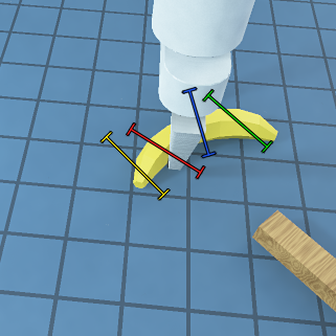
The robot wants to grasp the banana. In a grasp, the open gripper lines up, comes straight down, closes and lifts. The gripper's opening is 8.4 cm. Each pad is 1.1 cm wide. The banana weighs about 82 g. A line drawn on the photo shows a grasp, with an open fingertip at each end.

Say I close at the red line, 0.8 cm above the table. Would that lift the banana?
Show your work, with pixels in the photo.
Open fingertips: [130, 129] and [200, 172]
Way in: clear.
The fingers overlap it by 2.0 cm from their tips.
Width at the pads: 3.2 cm
Once gripped, the pads press on it about 5° from head-on.
Weight: about 82 g
Center of mass: [198, 135], 4.0 cm horizontally from the middle of where it's gripped
The pads can hold that.
Answer: Yes
